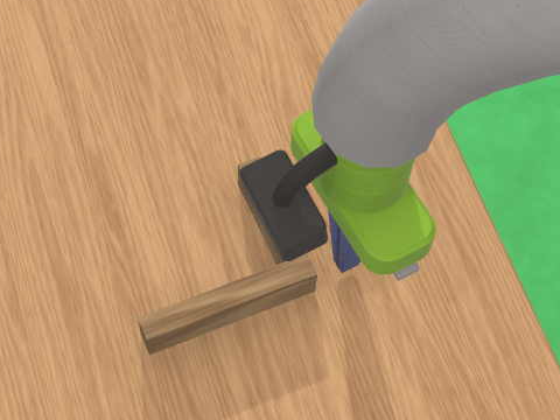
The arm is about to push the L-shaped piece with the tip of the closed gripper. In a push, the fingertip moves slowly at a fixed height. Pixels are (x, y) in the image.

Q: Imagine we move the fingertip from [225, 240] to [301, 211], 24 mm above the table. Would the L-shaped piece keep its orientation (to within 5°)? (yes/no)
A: no
